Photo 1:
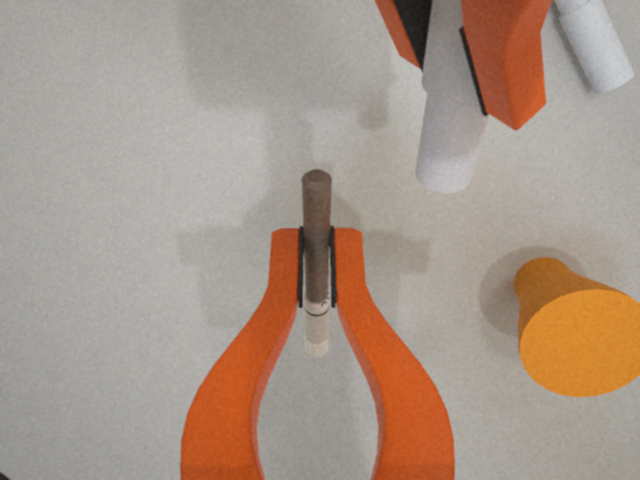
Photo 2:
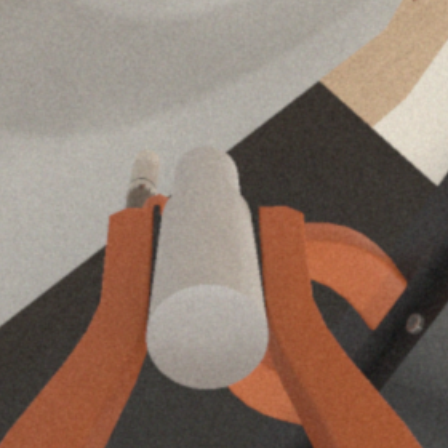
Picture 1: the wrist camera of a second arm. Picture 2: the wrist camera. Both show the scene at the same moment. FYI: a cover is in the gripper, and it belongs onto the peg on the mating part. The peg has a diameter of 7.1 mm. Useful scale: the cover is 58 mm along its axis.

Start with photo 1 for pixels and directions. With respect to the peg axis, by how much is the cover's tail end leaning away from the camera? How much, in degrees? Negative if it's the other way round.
-1
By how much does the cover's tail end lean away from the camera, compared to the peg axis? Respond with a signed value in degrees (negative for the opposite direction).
-1
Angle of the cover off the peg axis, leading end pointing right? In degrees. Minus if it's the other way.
3
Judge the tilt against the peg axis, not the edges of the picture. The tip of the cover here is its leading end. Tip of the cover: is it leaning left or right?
Right.
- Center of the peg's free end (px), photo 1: [316, 175]
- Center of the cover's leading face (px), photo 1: [443, 174]
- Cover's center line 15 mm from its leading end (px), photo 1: [455, 118]
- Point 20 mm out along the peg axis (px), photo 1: [316, 99]
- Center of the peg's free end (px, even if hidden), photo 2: [126, 278]
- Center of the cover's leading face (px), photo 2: [205, 175]
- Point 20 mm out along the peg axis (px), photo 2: [118, 326]
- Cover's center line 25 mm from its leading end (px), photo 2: [206, 228]
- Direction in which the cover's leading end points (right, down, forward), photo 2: [-0.03, -0.37, 0.93]
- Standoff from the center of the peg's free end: 2.3 mm
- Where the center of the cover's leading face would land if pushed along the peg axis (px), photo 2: [205, 172]
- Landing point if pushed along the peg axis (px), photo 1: [440, 182]
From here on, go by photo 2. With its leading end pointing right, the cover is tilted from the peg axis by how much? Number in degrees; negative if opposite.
1
